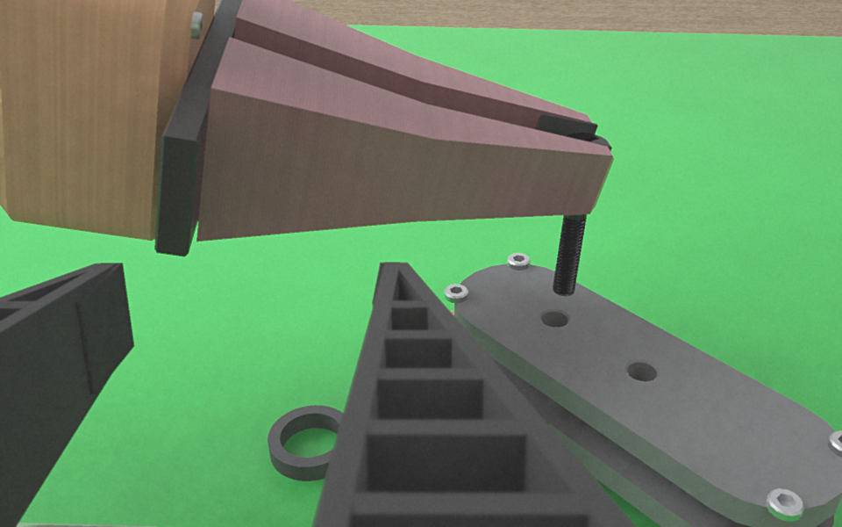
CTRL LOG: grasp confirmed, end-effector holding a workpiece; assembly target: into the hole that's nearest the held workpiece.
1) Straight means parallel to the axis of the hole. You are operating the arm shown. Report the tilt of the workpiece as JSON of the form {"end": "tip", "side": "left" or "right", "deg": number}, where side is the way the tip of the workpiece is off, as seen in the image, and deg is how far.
{"end": "tip", "side": "left", "deg": 3.3}
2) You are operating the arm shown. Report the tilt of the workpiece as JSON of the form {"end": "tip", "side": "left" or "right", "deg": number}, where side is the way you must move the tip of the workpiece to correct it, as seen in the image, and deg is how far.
{"end": "tip", "side": "right", "deg": 3.3}
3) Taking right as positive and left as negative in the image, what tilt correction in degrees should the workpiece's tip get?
3.3°
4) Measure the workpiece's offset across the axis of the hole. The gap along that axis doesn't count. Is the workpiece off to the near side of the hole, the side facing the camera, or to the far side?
far
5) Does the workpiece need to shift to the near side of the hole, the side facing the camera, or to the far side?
near
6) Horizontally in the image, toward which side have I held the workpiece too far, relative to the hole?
The right.
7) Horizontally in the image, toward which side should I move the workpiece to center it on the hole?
The left.
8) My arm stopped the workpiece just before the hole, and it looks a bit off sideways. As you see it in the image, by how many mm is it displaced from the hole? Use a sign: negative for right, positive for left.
-1.6 mm
